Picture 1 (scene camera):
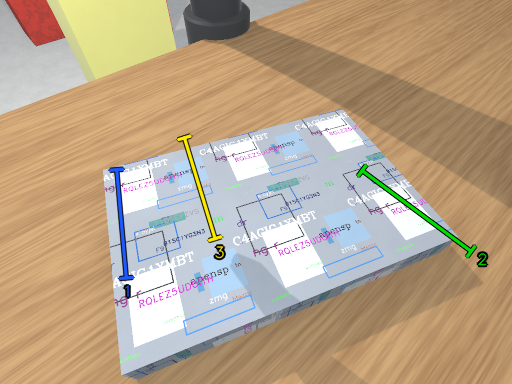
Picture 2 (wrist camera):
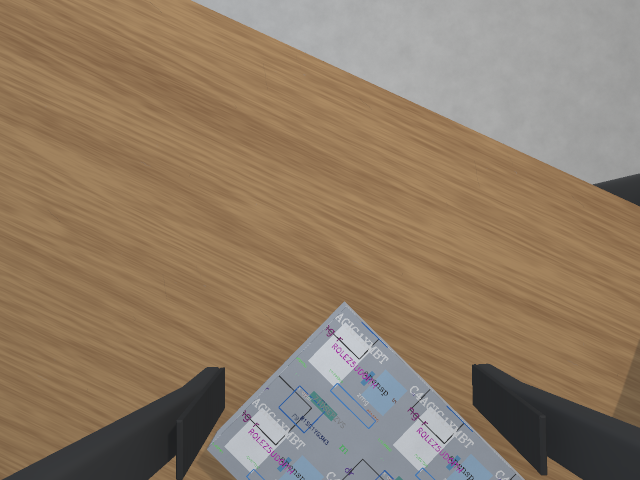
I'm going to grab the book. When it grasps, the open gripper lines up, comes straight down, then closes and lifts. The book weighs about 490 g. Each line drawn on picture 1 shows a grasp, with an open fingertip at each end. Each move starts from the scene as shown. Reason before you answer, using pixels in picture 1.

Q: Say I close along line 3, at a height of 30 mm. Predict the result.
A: Open fingertips: (184, 137) and (215, 238)
Way in: clear.
Between the pads: nothing. They close 8 mm short of it.
Answer: The fingers miss it, and close on air.

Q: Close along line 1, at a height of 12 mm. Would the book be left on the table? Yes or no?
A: Open fingertips: (116, 169) and (126, 277)
Way in: a finger hits the book at (133, 269).
Answer: Yes
